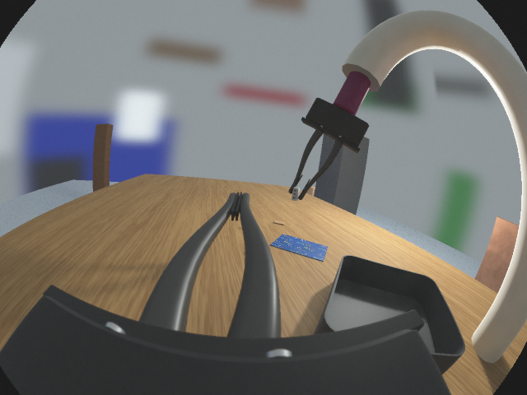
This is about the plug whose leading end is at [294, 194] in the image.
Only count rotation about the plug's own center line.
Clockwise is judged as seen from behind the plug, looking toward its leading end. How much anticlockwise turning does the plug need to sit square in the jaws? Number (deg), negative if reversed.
+21
